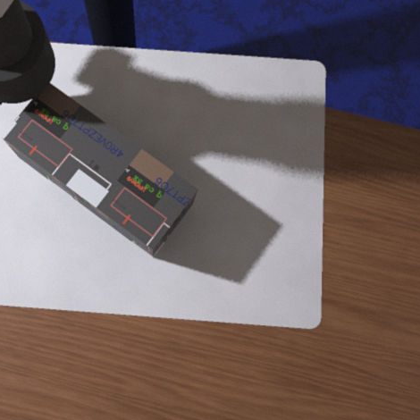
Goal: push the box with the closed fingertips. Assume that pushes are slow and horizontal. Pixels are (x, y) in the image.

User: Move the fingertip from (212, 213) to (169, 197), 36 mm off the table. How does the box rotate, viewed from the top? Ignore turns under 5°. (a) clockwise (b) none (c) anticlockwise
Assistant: b
